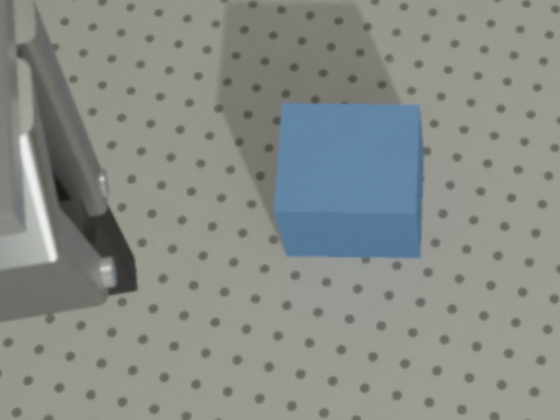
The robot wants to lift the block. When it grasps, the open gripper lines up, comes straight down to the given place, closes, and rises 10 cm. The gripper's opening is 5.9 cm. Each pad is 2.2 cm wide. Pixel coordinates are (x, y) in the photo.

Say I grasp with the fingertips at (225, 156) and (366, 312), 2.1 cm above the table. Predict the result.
It slips out as the fingers close.
